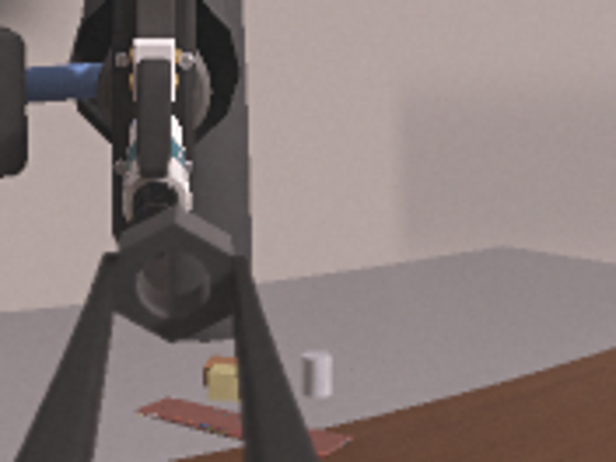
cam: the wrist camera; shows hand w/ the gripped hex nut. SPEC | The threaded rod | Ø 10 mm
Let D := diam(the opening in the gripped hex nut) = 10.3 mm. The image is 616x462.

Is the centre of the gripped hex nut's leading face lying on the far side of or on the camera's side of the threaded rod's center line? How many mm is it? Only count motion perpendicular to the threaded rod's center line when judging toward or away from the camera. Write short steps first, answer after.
Leading end at (175, 262), threaded rod at (156, 229)
Gap along the axis ≈ 31.2 mm
Pushed straight on, it lands at (171, 206)
Its miss has a component of 21.9 px towards the camera
Scale that way ≈ 5.29 px/mm
Offset = 21.9 / 5.29 = 4.1 mm
=> camera's side, 4.1 mm

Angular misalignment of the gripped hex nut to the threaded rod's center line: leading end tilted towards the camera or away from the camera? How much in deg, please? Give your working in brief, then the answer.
If it were straight, the gripped hex nut would be seen about 19° from end-on
It's seen about 22° from end-on
Its rear end leans 22 - 19 = 3° away from the camera, so its leading end points towards the camera
=> towards, 3°

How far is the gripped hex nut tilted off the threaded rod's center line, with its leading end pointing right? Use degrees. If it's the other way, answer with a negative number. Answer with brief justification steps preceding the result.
Leading end at (175, 262)
10 mm back along its center line: (173, 289)
If it were straight, that would be at (176, 286)
The difference has a component of 3.0 px left
At about 7.28 px/mm, that's 3.0 / 7.28 = 0.4 mm
Its rear end leans asin(0.4 / 10) = 2° that way, so its leading end points right
=> 2

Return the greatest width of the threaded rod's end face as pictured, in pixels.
53 px

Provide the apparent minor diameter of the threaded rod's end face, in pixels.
50 px

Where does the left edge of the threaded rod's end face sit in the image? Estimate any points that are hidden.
(130, 230)

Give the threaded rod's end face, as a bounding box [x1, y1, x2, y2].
[130, 203, 183, 253]

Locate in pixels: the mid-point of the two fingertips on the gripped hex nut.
(174, 267)

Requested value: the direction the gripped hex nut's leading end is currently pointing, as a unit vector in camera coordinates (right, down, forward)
[0.03, -0.21, 0.98]
